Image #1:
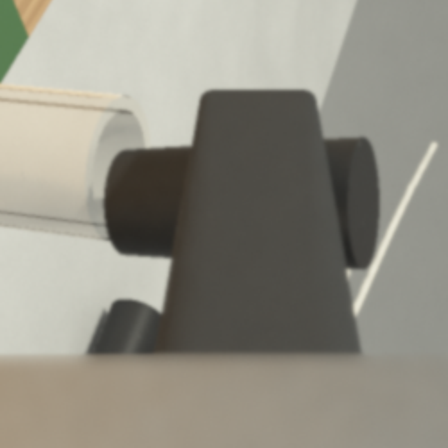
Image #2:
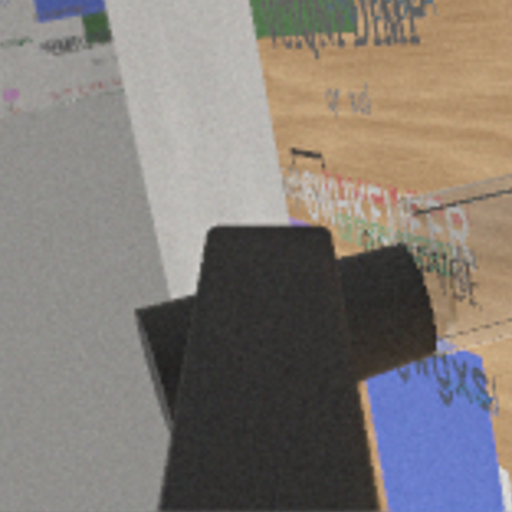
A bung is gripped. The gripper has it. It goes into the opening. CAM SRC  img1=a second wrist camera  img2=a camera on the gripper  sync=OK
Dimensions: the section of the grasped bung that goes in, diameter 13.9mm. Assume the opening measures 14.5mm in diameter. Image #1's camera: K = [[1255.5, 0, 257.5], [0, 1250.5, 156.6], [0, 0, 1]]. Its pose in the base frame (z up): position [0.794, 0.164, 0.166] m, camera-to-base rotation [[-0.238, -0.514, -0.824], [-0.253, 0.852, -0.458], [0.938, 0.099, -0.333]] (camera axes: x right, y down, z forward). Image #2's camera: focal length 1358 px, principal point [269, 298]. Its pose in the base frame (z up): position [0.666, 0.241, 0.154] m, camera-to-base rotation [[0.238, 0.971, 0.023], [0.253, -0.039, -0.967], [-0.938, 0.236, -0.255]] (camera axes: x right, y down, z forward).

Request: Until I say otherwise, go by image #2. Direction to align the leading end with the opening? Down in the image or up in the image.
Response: Up
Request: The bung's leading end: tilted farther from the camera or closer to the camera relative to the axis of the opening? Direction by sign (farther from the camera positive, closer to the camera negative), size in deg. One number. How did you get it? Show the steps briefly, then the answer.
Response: If it were straight, the bung would be seen about 69° from end-on
It's seen about 75° from end-on
Its tail end leans 75 - 69 = 6° farther from the camera, so its leading end points closer to the camera
So: -6
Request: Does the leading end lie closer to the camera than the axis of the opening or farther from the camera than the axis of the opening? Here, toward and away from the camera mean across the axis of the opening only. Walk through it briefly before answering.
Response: Image #2: leading end at [414, 300], opening at [420, 277]
Image #1: leading end at [126, 202], opening at [120, 168]
Let g be the gap along the axis, d the offset away from image #2's camera, and s the offset downward in image #2
s ≈ 2.2 mm
In image #2 it looks 1.2 mm out along the axis: 0.93 g + 0.36 d = 1.2
In image #1 it looks 3.9 mm across the axis (down is positive): -0.9 d - 0.43 s = 3.9
Solving: g = 3.4 mm, d = -5.4 mm
So: Closer
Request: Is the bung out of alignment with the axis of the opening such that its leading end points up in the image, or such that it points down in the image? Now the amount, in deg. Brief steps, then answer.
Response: Leading end at [414, 300]
20 mm back along its center line: [235, 353]
If it were straight, that would be at [237, 346]
The difference has a component of 7.2 px down in the image
At about 9.66 px/mm, that's 7.2 / 9.66 = 0.7 mm
Its tail end leans asin(0.7 / 20) = 2° that way, so its leading end points up in the image
So: Up, 2°
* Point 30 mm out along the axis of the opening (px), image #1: [357, 195]
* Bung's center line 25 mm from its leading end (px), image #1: [331, 203]
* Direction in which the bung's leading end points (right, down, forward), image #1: [-0.95, 0.01, 0.32]
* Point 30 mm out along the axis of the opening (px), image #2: [161, 343]
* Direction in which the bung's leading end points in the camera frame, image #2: [0.95, -0.28, 0.16]
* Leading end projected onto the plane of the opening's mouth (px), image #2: [443, 292]
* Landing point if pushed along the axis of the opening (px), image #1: [100, 199]
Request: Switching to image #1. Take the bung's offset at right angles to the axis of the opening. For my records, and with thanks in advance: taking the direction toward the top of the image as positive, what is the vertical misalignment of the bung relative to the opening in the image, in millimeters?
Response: -3.9 mm
